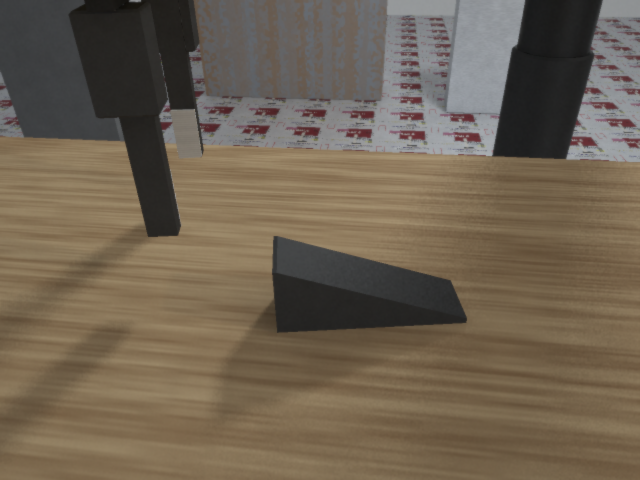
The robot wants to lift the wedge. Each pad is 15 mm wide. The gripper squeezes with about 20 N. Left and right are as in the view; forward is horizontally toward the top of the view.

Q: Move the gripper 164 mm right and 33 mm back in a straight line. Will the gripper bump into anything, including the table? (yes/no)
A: yes
